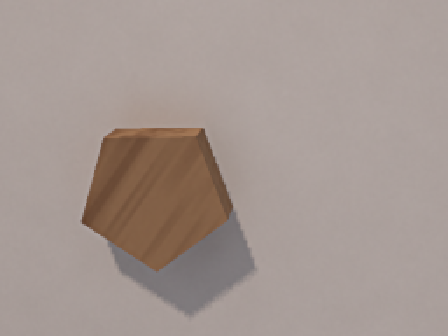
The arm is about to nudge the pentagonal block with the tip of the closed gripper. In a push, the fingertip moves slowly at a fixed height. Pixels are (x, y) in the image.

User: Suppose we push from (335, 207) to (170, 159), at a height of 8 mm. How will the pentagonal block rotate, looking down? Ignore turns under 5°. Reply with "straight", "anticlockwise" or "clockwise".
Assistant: anticlockwise

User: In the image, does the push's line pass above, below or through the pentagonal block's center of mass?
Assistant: Above it

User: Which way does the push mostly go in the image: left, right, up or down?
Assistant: left
